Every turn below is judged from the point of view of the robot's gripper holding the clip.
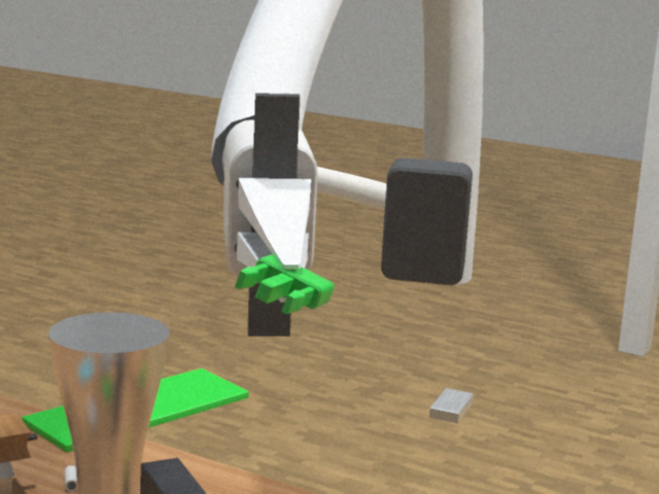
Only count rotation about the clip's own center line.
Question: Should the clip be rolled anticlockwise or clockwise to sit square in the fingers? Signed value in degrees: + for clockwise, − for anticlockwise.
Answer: 16
